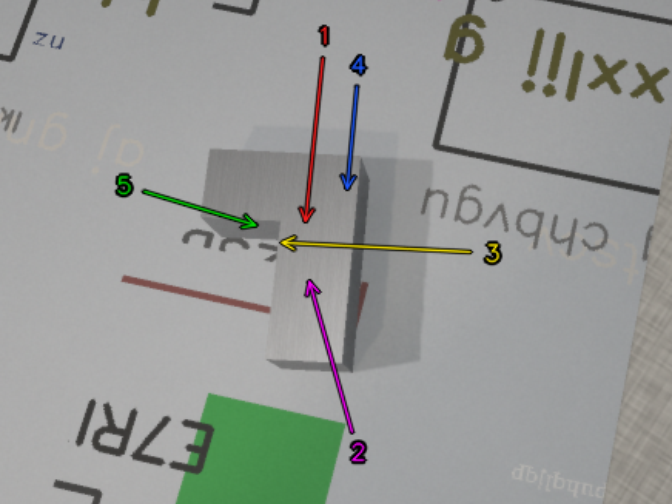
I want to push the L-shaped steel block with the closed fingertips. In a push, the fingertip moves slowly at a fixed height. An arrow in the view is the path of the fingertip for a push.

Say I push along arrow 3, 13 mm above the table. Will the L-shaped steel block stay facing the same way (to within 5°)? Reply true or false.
true
